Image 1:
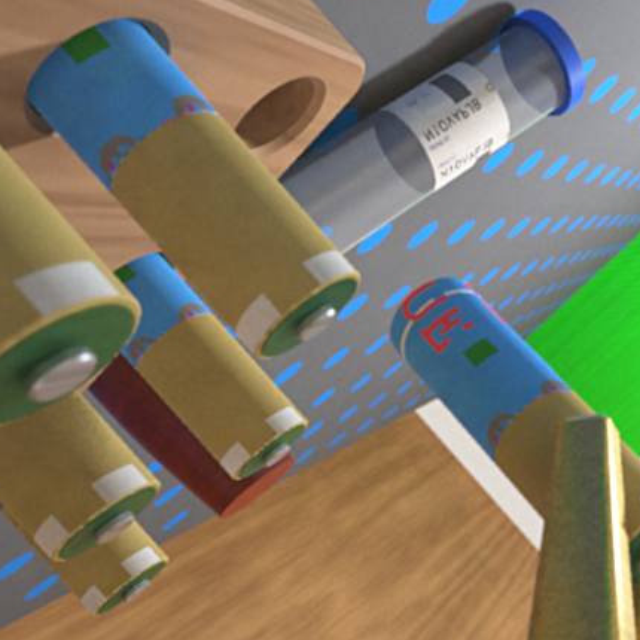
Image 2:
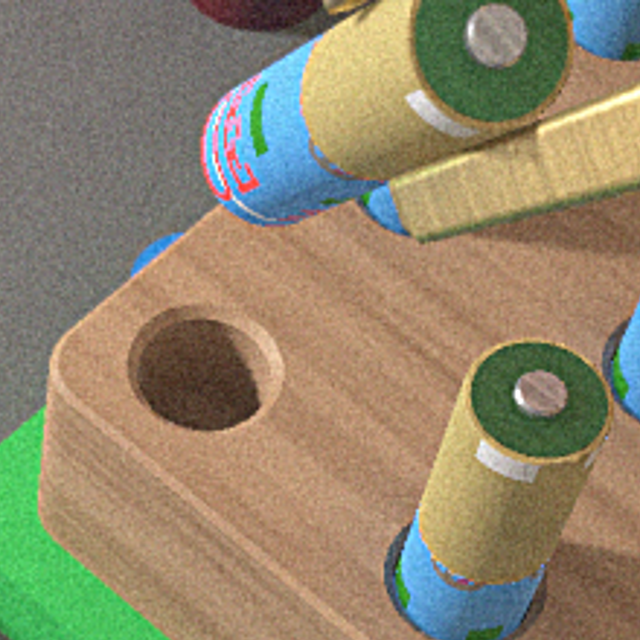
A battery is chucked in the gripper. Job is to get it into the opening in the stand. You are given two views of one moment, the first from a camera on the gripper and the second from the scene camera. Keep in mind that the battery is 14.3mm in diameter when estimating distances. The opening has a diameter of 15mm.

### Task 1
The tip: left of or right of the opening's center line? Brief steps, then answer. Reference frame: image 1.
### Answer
Tip at (431, 316), opening at (278, 120)
Gap along the axis ≈ 36.8 mm
Pushed straight in, it lands at (265, 127)
Its miss has a component of 14.8 px left
Scale that way ≈ 6.82 px/mm
Offset = 14.8 / 6.82 = 2.2 mm
Answer: left

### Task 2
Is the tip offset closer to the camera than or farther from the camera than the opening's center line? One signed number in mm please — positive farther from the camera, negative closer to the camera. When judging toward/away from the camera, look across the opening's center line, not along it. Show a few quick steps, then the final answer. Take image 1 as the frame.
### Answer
Image 1: tip at (431, 316), opening at (278, 120)
Image 2: tip at (270, 154), opening at (205, 368)
Let g be the gap along the axis, d the offset away from image 1's camera, and s the offset to the right in image 1
s ≈ -2.2 mm
In image 1 it looks 33.2 mm out along the axis: 0.92 g + 0.4 d = 33.2
In image 2 it looks 2.3 mm across the axis (right is positive): -0.62 d - 0.79 s = 2.3
Solving: g = 36.5 mm, d = -0.9 mm
Answer: -0.9

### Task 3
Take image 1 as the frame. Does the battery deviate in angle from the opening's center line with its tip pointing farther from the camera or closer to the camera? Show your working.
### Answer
If it were straight, the battery would be seen about 80° from end-on
It's seen about 50° from end-on
Its back end leans 80 - 50 = 30° closer to the camera, so its tip points farther from the camera
Answer: farther
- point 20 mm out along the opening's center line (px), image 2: (225, 258)
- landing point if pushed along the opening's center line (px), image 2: (226, 368)
